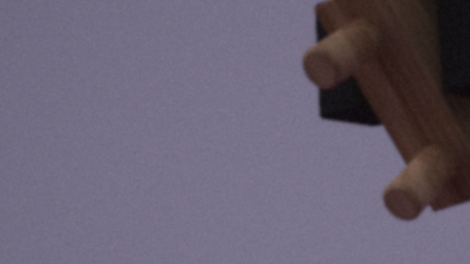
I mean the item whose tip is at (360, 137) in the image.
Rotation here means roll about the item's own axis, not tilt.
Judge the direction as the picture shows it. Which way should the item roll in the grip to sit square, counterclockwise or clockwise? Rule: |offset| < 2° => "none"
clockwise

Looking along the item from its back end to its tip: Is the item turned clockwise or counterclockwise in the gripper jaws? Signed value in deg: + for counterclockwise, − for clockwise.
-9

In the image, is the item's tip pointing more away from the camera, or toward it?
toward

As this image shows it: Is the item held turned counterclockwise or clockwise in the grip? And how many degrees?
counterclockwise, 9°

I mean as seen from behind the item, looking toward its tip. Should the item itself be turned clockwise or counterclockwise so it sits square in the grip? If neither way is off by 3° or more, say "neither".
counterclockwise
